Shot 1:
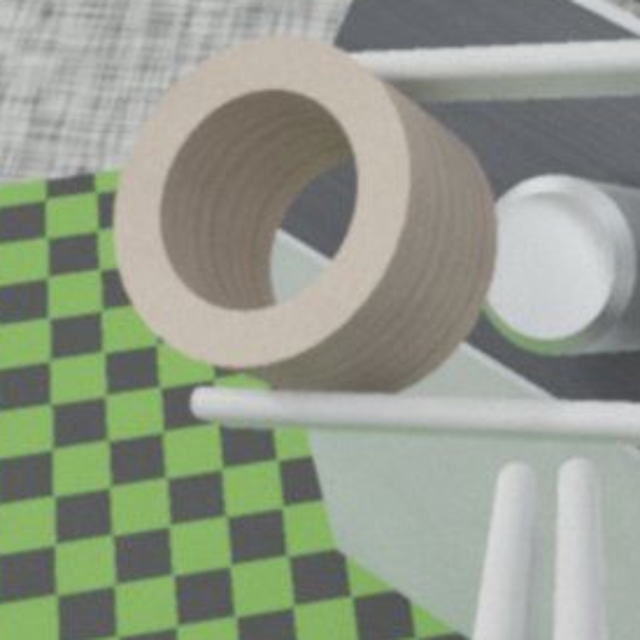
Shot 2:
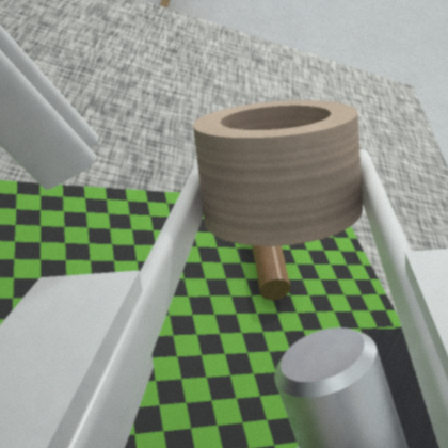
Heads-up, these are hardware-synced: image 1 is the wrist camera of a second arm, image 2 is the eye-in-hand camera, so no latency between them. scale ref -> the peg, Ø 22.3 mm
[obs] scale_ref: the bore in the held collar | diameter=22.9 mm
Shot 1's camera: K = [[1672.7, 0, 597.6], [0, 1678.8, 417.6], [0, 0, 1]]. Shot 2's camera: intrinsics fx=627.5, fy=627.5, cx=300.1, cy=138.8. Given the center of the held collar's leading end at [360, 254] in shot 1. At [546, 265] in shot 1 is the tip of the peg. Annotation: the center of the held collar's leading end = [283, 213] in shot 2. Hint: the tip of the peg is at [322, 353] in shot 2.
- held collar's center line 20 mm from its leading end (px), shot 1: [264, 203]
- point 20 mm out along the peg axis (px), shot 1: [473, 260]
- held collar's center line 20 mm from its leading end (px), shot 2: [276, 123]
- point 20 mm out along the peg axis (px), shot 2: [293, 268]
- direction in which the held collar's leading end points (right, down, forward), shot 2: [0.07, 0.97, 0.25]
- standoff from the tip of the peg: 28.4 mm
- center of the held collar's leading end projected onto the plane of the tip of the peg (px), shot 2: [322, 328]
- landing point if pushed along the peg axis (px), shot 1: [475, 261]
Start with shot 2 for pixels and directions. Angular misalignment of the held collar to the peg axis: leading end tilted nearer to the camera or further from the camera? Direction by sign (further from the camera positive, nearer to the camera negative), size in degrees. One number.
3
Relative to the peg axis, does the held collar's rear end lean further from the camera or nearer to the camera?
nearer
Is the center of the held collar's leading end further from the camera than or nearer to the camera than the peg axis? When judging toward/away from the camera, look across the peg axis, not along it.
further
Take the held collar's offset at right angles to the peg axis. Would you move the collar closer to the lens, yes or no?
Yes
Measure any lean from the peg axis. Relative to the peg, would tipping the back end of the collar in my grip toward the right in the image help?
No
